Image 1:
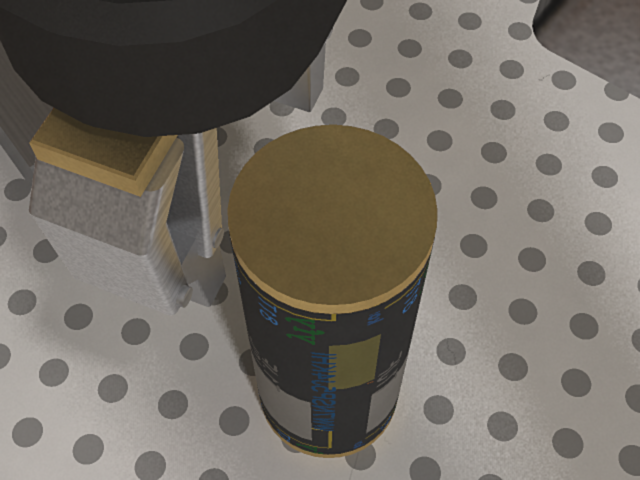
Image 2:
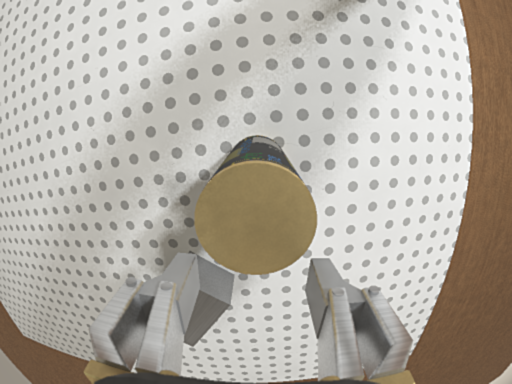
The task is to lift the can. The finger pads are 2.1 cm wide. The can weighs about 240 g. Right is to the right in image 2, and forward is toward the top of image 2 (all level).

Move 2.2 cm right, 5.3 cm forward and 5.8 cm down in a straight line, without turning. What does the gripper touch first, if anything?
The can
